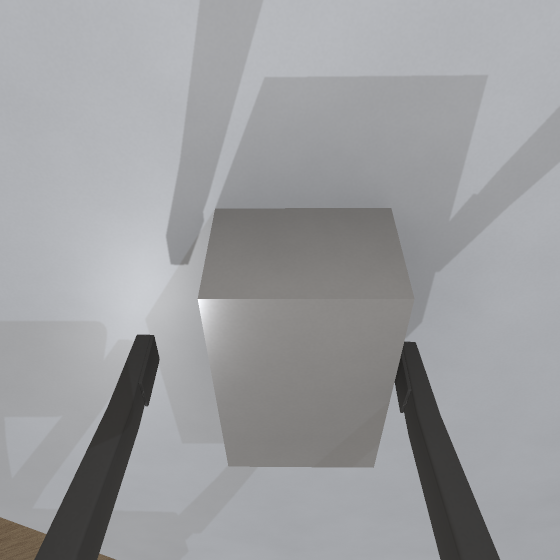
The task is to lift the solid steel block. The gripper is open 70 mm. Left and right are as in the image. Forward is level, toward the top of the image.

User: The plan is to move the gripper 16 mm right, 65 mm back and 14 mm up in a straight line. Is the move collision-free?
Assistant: Yes.
